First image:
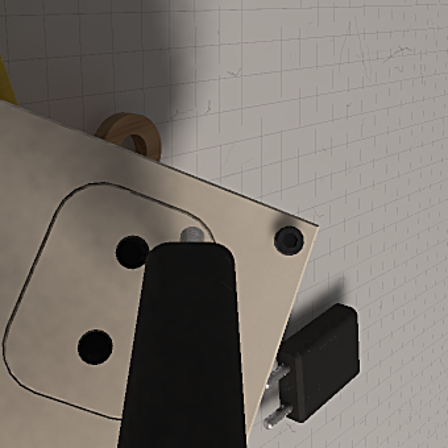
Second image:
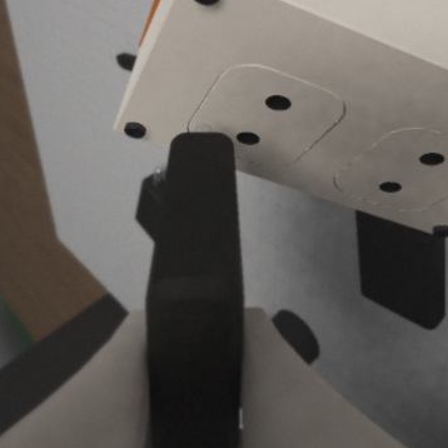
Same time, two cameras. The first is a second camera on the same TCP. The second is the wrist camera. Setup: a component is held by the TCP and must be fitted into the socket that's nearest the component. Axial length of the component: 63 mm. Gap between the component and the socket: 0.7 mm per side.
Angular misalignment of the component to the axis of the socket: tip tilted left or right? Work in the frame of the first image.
Right
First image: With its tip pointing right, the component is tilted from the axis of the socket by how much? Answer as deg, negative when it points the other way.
8
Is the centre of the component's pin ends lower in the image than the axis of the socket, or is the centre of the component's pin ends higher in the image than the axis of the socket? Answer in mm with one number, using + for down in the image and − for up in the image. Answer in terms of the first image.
-3
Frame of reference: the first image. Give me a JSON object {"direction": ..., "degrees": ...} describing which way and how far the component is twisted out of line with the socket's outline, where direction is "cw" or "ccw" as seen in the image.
{"direction": "ccw", "degrees": 23}
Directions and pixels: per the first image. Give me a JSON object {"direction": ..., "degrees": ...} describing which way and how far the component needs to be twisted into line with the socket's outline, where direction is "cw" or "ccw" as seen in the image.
{"direction": "cw", "degrees": 23}
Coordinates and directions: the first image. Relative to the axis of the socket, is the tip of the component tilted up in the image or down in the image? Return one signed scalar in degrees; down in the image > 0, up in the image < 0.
-30
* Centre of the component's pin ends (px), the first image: [192, 283]
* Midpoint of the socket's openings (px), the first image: [114, 298]
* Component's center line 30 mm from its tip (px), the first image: [188, 392]
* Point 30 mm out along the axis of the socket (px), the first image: [122, 304]
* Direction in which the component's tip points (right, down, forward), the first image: [-0.06, -0.36, 0.93]
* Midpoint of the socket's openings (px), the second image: [262, 121]
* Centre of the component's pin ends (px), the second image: [203, 164]
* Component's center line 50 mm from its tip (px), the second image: [197, 316]
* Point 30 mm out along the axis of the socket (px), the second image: [248, 230]
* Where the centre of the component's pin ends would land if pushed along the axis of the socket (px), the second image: [212, 121]
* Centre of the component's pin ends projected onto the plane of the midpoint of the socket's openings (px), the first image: [183, 282]
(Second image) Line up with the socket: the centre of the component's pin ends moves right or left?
Right
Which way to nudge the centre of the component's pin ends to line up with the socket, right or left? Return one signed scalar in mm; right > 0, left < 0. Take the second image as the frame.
13
